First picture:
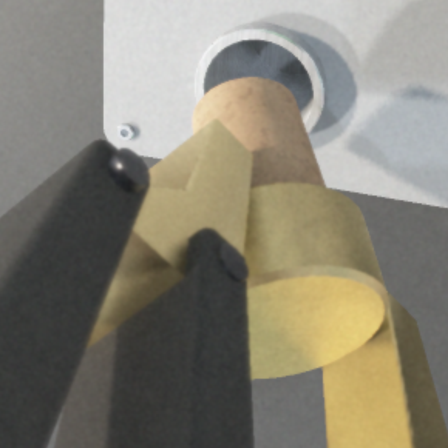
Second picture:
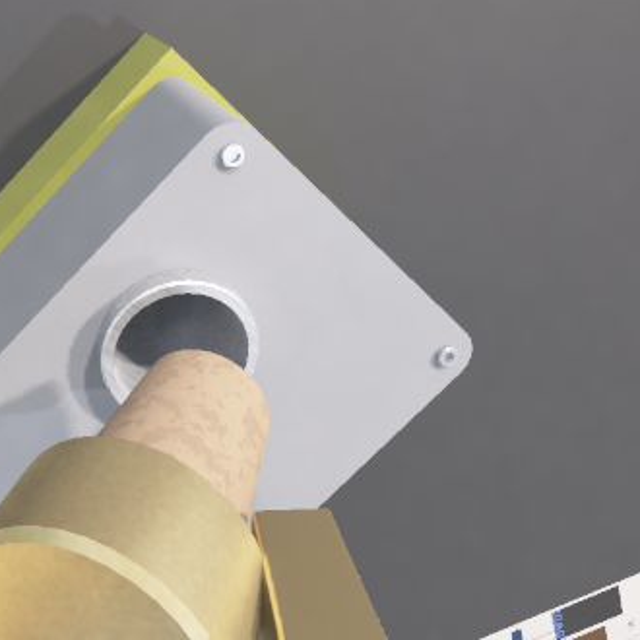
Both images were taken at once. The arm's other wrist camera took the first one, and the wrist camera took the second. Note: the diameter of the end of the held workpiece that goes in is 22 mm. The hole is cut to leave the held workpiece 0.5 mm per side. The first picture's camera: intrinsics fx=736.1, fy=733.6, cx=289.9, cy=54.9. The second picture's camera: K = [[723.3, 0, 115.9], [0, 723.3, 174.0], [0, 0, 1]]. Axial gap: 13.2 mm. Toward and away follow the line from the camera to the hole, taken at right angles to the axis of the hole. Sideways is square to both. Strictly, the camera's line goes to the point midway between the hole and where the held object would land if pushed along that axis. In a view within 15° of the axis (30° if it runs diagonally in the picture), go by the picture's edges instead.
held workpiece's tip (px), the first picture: (245, 115)
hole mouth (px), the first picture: (257, 92)
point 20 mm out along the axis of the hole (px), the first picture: (233, 134)
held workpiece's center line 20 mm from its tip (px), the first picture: (262, 202)
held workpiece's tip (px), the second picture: (204, 408)
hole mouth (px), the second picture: (181, 356)
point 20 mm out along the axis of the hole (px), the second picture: (215, 431)
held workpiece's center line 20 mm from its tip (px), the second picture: (158, 501)
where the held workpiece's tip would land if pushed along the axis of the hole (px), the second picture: (183, 361)
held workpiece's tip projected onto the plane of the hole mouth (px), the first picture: (260, 89)

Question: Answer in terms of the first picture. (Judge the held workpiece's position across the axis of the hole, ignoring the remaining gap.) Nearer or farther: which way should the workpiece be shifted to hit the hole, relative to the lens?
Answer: Farther

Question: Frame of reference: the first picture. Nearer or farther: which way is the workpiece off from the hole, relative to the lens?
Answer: Nearer

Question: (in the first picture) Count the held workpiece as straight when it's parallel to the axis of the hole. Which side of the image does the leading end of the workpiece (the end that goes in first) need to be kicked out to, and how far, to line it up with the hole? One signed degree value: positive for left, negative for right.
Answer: -29°

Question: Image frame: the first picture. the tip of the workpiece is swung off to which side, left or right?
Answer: left

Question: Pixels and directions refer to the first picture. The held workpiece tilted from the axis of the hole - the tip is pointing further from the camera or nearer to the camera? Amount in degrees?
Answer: nearer, 12 degrees

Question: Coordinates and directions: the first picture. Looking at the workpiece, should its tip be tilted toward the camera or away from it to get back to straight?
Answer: away

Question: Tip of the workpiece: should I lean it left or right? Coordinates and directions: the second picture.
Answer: Left.

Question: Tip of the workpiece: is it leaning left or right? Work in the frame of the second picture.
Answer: Right.
